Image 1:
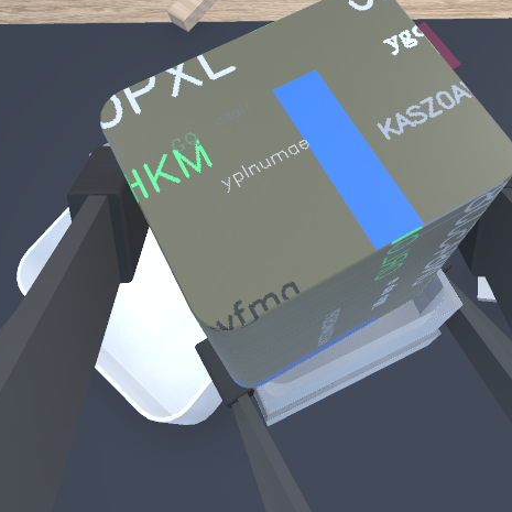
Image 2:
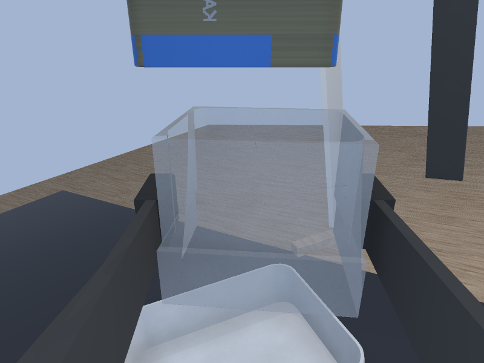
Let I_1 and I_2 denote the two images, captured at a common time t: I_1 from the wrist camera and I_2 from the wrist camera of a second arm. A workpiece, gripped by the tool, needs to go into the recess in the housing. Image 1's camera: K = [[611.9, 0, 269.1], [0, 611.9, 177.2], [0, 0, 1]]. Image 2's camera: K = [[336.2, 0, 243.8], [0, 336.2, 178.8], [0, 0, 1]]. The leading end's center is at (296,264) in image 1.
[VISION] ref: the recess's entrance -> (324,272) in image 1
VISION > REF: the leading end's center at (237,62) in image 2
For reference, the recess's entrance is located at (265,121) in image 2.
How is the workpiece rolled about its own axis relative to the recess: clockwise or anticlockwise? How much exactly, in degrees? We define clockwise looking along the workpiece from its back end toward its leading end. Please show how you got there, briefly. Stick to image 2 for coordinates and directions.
Across its leading end, its midline runs from (152,62) to (324,62)
Matched to the recess, that would run from (154,61) to (325,62)
So it's rolled about 3° anticlockwise
So: Anticlockwise, 3°

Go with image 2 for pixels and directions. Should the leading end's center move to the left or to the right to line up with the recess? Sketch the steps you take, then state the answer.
Leading end at (237,62), recess at (265,121)
Gap along the axis ≈ 18.3 mm
Pushed straight in, it lands at (238,120)
Its miss has a component of 27.4 px to the left
Scale that way ≈ 3.02 px/mm
Offset = 27.4 / 3.02 = 9.1 mm
So: Right

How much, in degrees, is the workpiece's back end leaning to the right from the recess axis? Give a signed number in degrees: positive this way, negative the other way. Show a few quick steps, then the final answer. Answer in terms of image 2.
Leading end at (237,62)
10 mm back along its center line: (237,27)
If it were straight, that would be at (237,27)
The difference has a component of 0.2 px to the left
At about 3.32 px/mm, that's 0.2 / 3.32 = 0.1 mm
Its back end leans asin(0.1 / 10) = 1° that way, so its leading end points to the right
So: -1

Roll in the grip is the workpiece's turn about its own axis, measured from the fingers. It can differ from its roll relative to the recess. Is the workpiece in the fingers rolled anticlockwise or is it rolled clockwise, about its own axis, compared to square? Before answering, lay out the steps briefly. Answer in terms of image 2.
Across its leading end, its midline runs from (152,62) to (324,62)
Square in the fingers, that would run from (171,59) to (321,65)
So it's rolled about 28° anticlockwise
So: Anticlockwise

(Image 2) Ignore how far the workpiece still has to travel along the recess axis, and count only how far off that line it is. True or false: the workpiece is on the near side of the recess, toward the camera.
False

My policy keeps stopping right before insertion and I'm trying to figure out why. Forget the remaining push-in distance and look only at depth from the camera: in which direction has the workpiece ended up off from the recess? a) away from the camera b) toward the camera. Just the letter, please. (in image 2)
a
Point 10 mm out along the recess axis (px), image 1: (327,261)
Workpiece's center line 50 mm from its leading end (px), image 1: (301,181)
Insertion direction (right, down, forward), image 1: [0.02, 0.43, 0.90]
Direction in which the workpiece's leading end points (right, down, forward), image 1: [0.02, 0.43, 0.90]
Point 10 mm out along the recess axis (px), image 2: (266,90)
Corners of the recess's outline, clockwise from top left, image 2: (160,136), (197,107), (340,110), (369,142)
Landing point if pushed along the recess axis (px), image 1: (295,285)

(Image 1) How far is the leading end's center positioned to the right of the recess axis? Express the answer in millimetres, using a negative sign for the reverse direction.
-7.7

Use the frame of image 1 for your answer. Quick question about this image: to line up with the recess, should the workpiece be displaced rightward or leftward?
It should be displaced rightward.

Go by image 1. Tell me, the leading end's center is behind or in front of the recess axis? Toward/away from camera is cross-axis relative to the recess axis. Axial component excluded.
In front

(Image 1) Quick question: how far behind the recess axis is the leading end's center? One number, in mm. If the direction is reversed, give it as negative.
-4.9
